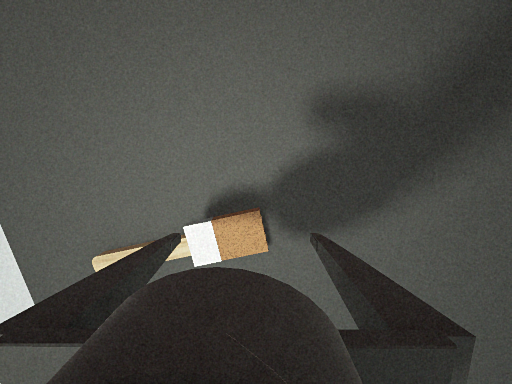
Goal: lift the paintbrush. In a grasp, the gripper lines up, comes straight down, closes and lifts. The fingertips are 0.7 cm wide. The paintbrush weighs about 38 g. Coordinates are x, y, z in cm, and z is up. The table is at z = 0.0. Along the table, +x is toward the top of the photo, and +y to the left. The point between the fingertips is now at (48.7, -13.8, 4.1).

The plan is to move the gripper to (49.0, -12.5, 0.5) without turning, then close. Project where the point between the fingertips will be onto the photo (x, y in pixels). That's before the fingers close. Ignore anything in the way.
(234, 220)

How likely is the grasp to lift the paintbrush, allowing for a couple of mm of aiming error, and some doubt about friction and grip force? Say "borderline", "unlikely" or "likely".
borderline
